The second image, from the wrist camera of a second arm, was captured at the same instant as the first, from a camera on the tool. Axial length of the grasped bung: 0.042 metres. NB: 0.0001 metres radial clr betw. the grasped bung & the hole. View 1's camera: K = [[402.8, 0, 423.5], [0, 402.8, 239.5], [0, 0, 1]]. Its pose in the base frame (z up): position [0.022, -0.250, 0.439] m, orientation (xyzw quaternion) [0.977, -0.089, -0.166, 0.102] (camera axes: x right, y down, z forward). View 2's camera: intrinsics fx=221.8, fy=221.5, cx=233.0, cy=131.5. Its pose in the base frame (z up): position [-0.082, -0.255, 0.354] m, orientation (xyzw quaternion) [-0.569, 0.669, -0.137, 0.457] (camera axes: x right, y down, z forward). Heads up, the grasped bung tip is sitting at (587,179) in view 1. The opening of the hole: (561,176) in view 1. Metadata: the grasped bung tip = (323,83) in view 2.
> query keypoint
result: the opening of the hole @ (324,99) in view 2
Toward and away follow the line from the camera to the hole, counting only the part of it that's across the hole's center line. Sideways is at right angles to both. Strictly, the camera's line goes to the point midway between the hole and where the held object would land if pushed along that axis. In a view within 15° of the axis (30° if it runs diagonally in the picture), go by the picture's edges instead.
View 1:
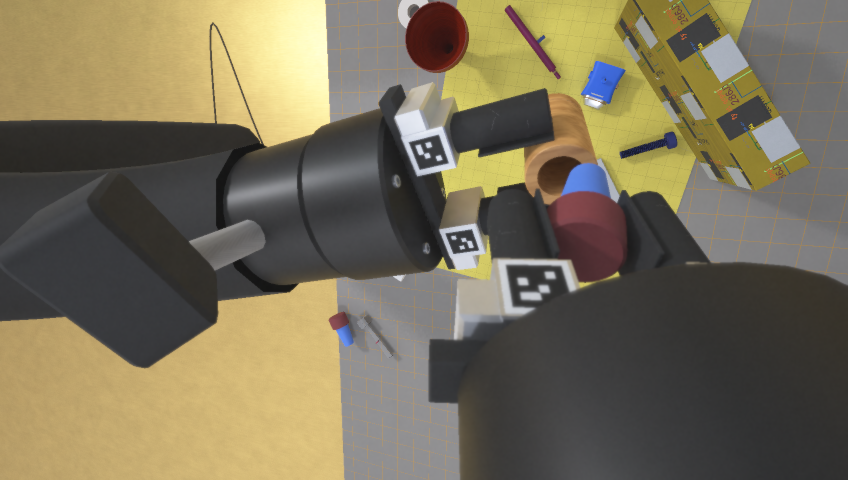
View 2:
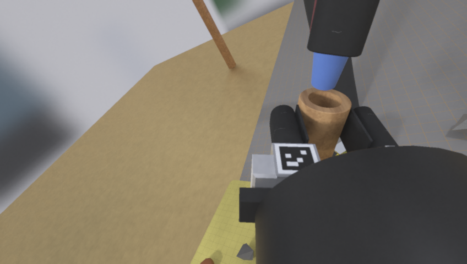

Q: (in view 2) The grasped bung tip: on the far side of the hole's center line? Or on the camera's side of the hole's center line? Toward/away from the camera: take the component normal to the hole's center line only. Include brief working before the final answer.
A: View 2: tip at (323,83), hole at (324,99)
View 1: tip at (587,179), hole at (561,176)
Let g be the gap along the axis, d the offset away from view 2's camera, and s the offset to the right in view 2
s ≈ -2.9 mm
In view 2 it looks 7.9 mm out along the axis: 0.88 g + 0.48 d + 0.01 s = 7.9
In view 1 it looks 8.4 mm across the axis (right is positive): 0.94 d - 0.34 s = 8.4
Solving: g = 4.7 mm, d = 7.9 mm
So: far side
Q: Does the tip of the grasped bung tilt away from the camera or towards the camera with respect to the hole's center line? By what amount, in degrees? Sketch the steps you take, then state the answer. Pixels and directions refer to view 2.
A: If it were straight, the grasped bung would be seen about 65° from end-on
It's seen about 55° from end-on
Its tail end leans 65 - 55 = 10° towards the camera, so its tip points away from the camera
So: away, 10°
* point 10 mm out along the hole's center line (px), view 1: (563,191)
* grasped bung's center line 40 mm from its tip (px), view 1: (580,249)
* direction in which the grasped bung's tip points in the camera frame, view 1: [0.34, -0.60, 0.72]
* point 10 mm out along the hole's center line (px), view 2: (329,81)
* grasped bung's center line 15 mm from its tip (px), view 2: (329,57)
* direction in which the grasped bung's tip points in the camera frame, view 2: [0.08, 0.67, 0.74]
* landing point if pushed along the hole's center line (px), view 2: (321,91)
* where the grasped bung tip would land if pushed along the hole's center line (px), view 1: (585,172)
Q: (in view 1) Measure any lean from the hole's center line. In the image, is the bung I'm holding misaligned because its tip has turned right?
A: Yes
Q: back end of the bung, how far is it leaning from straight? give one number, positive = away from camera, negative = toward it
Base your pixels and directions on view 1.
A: -4°
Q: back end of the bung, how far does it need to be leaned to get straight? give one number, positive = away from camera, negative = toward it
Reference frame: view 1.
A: +4°
